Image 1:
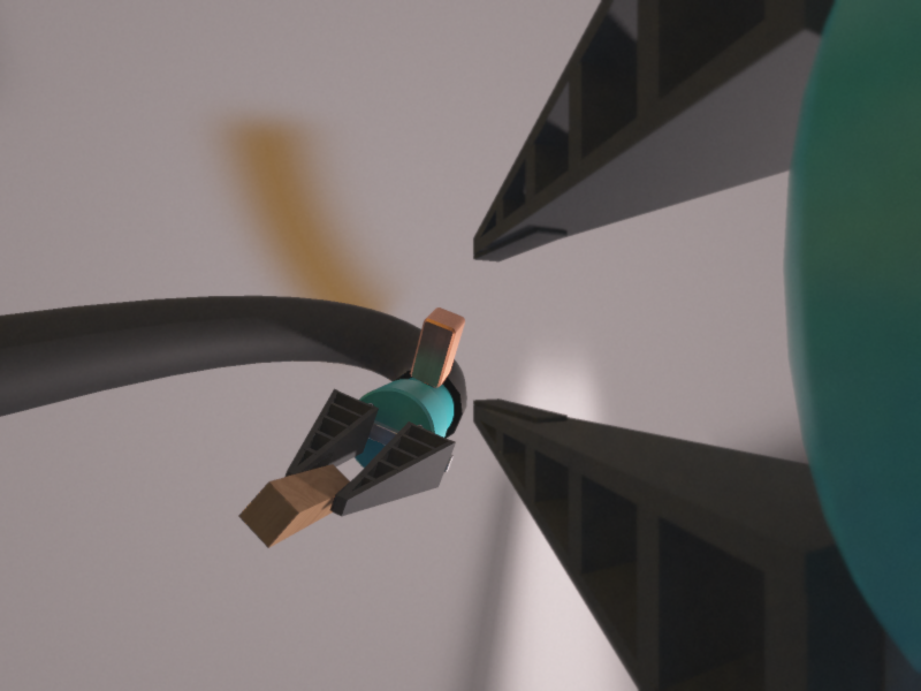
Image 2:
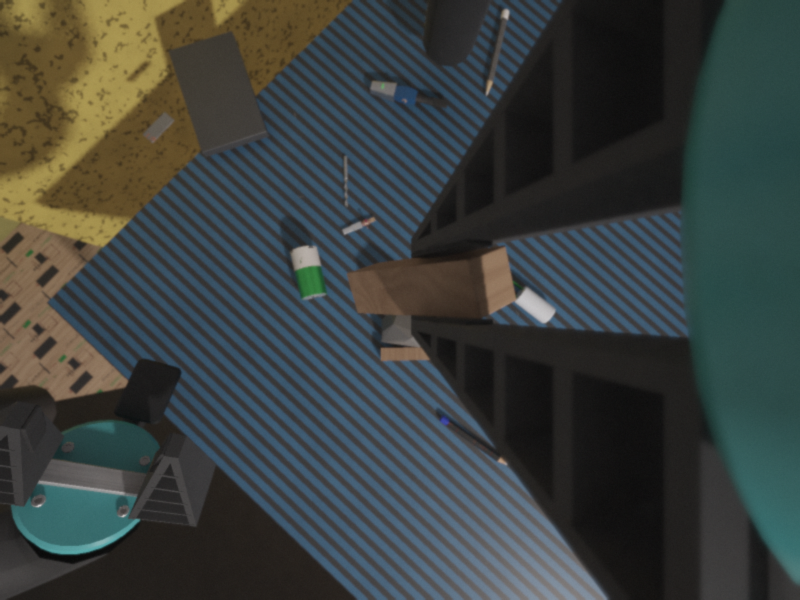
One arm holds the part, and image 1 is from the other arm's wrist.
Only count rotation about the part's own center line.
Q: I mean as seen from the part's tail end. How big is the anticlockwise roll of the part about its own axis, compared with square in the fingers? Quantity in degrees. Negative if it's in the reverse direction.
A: +18

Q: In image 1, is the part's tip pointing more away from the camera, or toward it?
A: Toward

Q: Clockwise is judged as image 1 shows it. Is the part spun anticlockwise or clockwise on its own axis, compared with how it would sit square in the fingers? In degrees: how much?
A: Clockwise, 18°

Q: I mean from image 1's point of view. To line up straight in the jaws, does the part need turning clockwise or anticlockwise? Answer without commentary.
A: Anticlockwise
